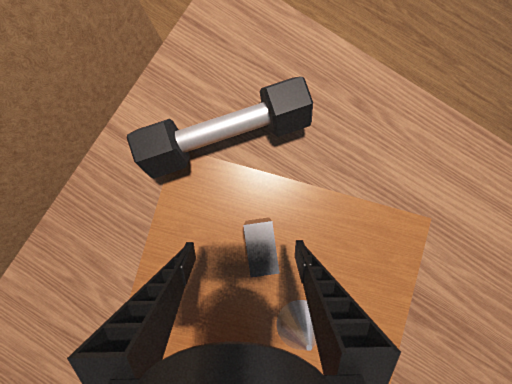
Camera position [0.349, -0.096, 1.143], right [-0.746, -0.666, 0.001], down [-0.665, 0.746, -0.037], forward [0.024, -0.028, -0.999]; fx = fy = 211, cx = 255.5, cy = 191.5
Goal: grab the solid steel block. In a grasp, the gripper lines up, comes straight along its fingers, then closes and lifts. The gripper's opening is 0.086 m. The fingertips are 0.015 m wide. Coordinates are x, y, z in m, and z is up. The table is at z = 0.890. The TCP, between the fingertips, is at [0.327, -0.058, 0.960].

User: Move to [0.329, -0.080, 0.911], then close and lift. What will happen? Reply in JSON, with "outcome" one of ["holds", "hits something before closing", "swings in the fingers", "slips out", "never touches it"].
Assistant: {"outcome": "holds"}
